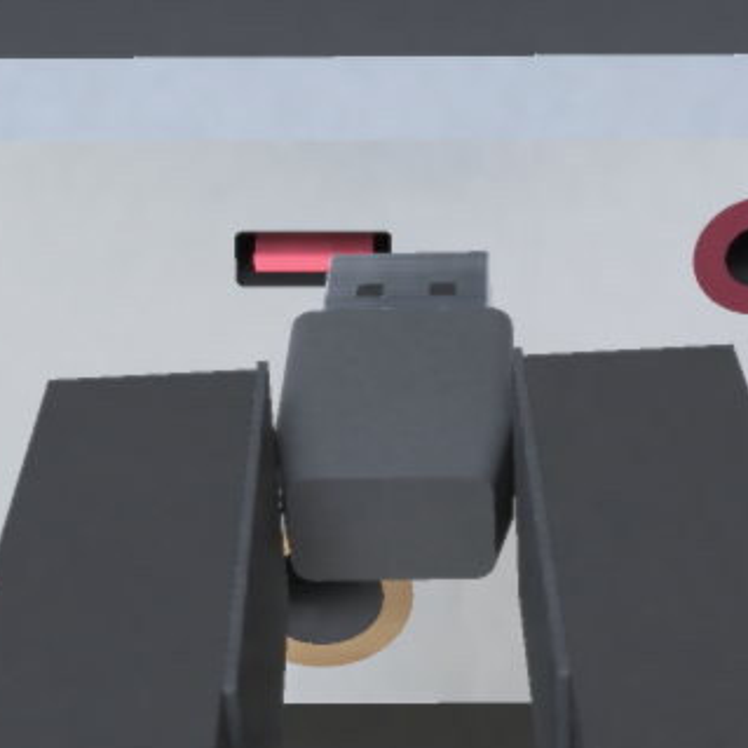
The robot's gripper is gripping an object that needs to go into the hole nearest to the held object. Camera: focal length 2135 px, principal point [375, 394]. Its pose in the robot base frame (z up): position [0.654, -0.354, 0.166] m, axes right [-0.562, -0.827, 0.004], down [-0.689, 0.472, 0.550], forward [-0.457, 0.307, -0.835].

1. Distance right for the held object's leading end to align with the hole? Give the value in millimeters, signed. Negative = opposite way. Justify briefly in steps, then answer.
Tip at [410, 277], hole at [313, 259]
Gap along the axis ≈ 10.9 mm
Pushed straight in, it lands at [408, 208]
Its miss has a component of 94.8 px right
Scale that way ≈ 12.44 px/mm
Offset = 94.8 / 12.44 = 7.6 mm
Answer: -7.6
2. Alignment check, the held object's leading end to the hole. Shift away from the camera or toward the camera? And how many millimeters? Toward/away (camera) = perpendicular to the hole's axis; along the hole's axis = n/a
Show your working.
Tip at [410, 277], hole at [313, 259]
Gap along the axis ≈ 10.9 mm
Pushed straight in, it lands at [408, 208]
Its miss has a component of 51.5 px toward the camera
Scale that way ≈ 10.9 px/mm
Offset = 51.5 / 10.9 = 4.7 mm
Answer: away, 4.7 mm
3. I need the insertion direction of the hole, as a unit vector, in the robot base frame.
[0.00, 0.00, -1.00]
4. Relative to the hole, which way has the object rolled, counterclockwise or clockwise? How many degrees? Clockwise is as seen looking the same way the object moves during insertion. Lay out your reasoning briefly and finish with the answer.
Across its tip, its midline runs from [331, 278] to [490, 275]
Matched to the hole, that would run from [331, 275] to [490, 278]
So it's rolled about 3° counterclockwise
Answer: counterclockwise, 3°
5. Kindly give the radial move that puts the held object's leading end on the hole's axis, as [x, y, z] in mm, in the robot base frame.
[0.5, 9.0, 0.0]
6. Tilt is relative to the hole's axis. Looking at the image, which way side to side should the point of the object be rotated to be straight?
Left
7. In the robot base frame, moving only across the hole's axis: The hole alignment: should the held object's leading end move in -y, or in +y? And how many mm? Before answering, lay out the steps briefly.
Move right ≈ -7.6 mm, along [-0.57, -0.82, 0.00]
Move away from the camera ≈ 4.7 mm, along [-0.82, 0.57, 0.00]
y: -7.6 × -0.82 + 4.7 × 0.57 = 8.9 mm
Answer: +y, 8.9 mm
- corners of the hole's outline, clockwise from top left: [233, 231], [391, 230], [391, 286], [236, 287]
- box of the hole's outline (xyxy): [233, 230, 391, 287]
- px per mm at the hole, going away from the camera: 10.7
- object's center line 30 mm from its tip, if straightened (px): [419, 514]
